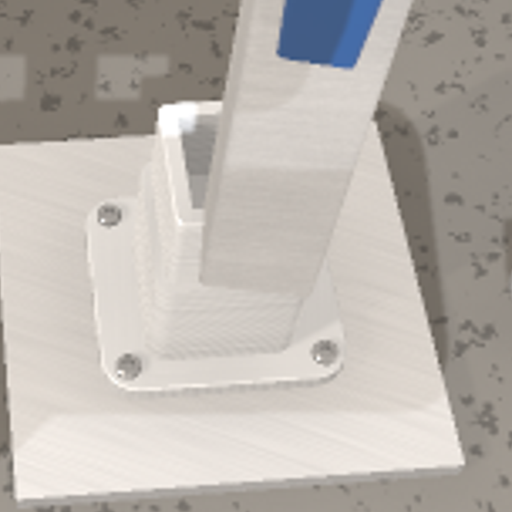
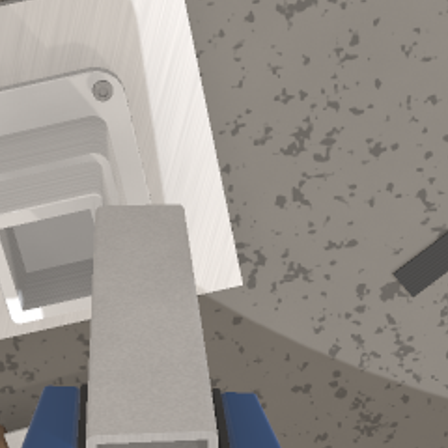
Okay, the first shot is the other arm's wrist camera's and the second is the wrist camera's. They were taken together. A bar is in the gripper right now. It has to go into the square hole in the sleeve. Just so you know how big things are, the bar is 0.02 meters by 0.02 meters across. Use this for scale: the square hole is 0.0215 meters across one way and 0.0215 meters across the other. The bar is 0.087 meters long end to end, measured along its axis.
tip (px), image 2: (140, 245)
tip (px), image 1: (257, 244)
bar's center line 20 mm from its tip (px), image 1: (275, 177)
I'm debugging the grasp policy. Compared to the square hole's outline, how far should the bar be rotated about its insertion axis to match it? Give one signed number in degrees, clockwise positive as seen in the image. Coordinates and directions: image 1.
-12°
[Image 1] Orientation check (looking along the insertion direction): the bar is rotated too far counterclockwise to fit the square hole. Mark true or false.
False
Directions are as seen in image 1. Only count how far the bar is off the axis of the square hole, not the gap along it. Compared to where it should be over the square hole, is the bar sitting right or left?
right
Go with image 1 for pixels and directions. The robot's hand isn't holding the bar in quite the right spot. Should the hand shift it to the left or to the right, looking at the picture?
It should shift it to the left.
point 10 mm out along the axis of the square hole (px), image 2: (54, 280)
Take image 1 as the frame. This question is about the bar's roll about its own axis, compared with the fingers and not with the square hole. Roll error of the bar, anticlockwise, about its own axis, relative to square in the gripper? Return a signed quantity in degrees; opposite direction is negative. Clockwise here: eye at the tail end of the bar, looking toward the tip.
+5
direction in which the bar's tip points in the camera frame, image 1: [0.00, 0.51, 0.86]
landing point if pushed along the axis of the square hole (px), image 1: (256, 247)
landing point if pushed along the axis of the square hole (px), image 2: (140, 243)
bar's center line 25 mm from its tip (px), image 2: (143, 296)
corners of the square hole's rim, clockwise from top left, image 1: (177, 116), (288, 108), (308, 201), (192, 209)
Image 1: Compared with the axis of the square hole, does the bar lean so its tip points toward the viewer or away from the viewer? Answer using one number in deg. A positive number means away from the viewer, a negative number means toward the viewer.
-1
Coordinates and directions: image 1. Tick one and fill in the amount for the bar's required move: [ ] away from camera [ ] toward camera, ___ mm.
Away from camera, 18.8 mm
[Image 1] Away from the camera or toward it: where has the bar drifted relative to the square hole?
Toward it
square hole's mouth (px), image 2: (55, 260)
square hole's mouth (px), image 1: (241, 157)
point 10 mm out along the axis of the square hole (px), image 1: (249, 124)
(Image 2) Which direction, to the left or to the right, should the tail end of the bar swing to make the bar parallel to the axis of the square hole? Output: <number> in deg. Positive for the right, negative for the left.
+1
